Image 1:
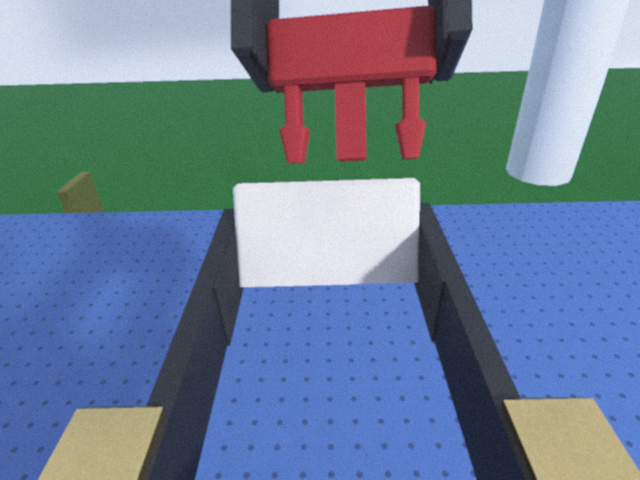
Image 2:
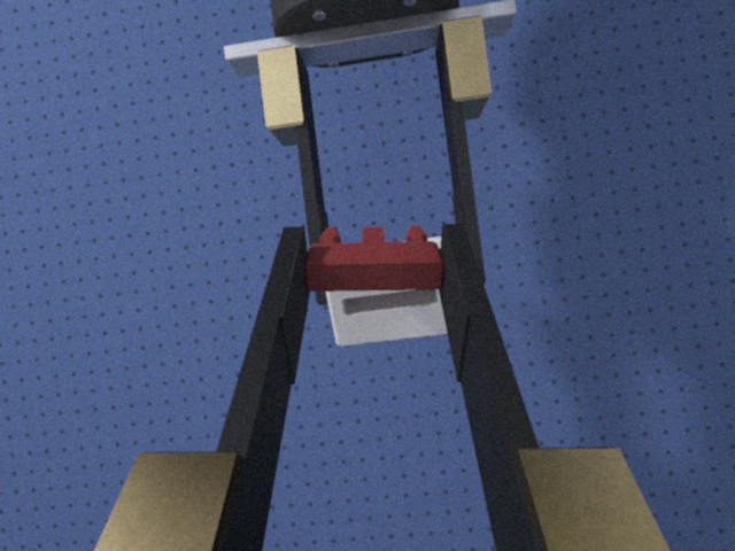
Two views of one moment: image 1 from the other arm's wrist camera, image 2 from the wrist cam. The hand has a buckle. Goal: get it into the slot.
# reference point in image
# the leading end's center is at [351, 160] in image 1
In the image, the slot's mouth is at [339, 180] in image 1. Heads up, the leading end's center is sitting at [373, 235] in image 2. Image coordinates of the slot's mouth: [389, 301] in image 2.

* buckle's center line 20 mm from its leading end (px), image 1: [350, 74]
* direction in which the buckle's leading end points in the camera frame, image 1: [0.03, 0.99, 0.14]
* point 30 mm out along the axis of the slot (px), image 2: [393, 348]
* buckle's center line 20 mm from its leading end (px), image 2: [373, 259]
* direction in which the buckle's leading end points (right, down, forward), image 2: [0.01, -0.42, 0.91]
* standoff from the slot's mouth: 4.6 mm
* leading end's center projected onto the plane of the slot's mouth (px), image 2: [373, 231]
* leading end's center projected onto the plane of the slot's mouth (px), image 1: [352, 179]

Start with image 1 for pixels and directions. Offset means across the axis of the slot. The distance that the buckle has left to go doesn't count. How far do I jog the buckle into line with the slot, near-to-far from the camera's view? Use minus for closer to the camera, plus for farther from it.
+27.9 mm

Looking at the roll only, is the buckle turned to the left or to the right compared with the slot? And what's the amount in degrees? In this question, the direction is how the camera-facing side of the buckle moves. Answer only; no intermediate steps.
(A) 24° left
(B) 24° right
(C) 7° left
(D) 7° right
C

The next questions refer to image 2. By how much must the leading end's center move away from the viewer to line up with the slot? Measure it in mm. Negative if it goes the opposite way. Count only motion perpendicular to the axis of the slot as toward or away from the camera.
+27.8

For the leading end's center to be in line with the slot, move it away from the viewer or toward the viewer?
away

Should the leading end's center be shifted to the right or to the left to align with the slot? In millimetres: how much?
4.5 mm right

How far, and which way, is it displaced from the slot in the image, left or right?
4.5 mm left
